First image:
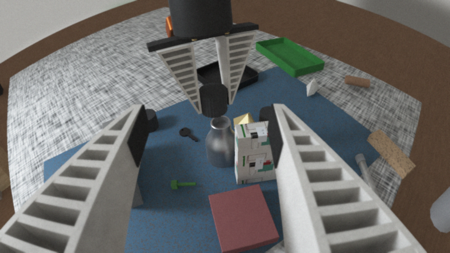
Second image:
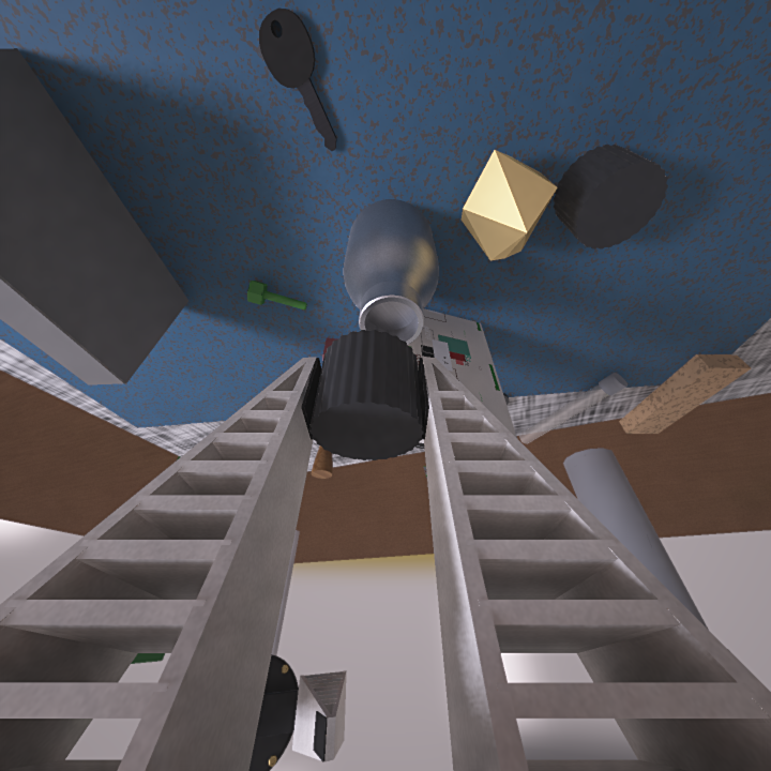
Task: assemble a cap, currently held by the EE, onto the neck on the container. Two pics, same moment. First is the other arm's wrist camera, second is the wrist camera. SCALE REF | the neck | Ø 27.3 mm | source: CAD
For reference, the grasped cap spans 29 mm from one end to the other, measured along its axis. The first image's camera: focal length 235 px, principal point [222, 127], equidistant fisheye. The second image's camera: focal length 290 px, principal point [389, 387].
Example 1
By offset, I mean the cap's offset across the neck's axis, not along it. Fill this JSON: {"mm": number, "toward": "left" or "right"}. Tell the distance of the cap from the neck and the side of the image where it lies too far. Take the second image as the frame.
{"mm": 8, "toward": "left"}
